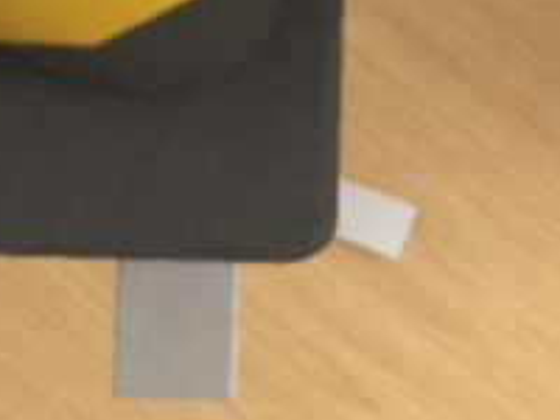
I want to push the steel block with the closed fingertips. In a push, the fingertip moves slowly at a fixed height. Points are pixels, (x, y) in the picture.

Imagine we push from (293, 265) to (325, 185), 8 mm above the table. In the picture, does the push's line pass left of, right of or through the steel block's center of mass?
Left of it

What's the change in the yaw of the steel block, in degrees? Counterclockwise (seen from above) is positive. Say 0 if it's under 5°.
-48
